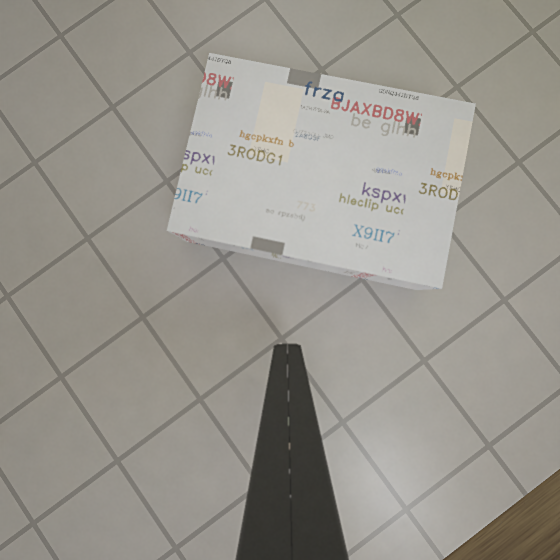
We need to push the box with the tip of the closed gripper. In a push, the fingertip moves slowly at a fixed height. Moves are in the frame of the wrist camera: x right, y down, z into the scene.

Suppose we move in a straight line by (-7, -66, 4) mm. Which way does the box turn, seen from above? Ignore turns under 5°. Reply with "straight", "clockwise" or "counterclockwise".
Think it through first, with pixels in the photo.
The push goes from (287, 351) to (269, 183).
In the photo, it goes mostly up.
The center of mass is at (318, 178). Projected to the push's height, it's at (319, 174).
The push's line passes left of the center of mass.
Pushing up, left of the center of mass, turns it clockwise.
Answer: clockwise

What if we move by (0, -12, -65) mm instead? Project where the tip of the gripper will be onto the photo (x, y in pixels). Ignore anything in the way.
(298, 379)

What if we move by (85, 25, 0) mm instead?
(507, 415)
